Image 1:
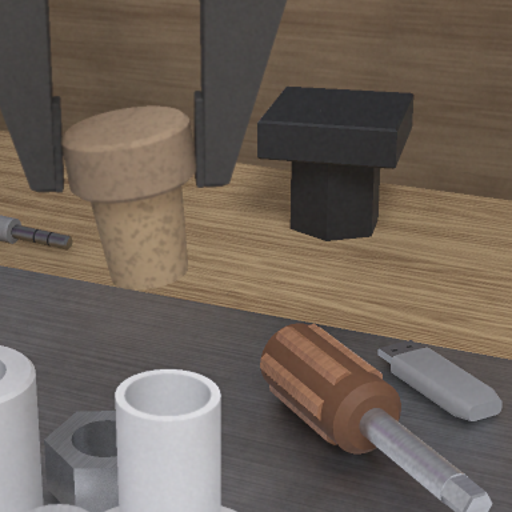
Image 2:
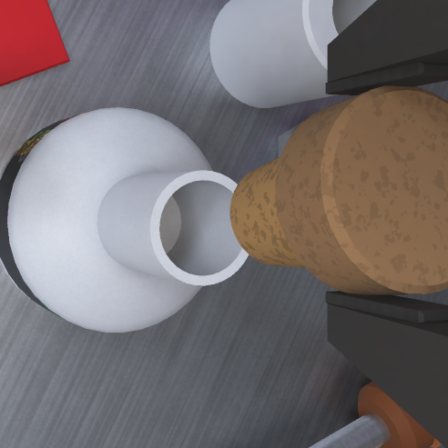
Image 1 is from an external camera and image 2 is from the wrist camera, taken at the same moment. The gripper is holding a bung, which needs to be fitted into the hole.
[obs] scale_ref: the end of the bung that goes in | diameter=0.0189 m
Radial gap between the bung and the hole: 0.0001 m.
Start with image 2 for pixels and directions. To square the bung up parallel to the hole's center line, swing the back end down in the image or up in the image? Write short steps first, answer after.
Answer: Tip at (275, 215)
30 mm back along its center line: (400, 189)
If it were straight, that would be at (400, 221)
The difference has a component of 32.0 px up in the image
At about 7.85 px/mm, that's 32.0 / 7.85 = 4.1 mm
Its back end leans asin(4.1 / 30) = 8° that way, so its tip points down in the image
Final answer: down
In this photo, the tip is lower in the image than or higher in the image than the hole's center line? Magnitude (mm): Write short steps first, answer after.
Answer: Tip at (275, 215), hole at (203, 227)
Gap along the axis ≈ 30.1 mm
Pushed straight in, it lands at (195, 211)
Its miss has a component of 16.0 px up in the image
Scale that way ≈ 4.99 px/mm
Offset = 16.0 / 4.99 = 3.2 mm
Final answer: higher, 3.2 mm
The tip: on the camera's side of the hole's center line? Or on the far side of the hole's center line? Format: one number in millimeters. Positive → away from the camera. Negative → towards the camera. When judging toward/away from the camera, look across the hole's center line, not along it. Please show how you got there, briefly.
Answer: Image 2: tip at (275, 215), hole at (203, 227)
Image 1: tip at (149, 272), hole at (167, 394)
Let g be the gap along the axis, d the offset away from image 2's camera, and s the offset downward in image 2
s ≈ -3.2 mm
In image 2 it looks 11.3 mm out along the axis: 0.44 g + 0.9 d + 0.02 s = 11.3
In image 1 it looks 25.3 mm out along the axis: 0.87 g + 0.49 d - 0.02 s = 25.3
Solving: g = 30.2 mm, d = -2.1 mm
Final answer: -2.1
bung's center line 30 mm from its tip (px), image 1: (126, 139)
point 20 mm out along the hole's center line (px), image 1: (166, 311)
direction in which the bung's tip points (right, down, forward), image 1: [0.18, 0.93, 0.32]
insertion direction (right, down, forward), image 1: [0.04, 0.94, 0.33]
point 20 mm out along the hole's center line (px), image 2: (254, 232)
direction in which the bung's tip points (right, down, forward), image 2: [-0.30, 0.14, 0.94]
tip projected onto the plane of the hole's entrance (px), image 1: (152, 398)
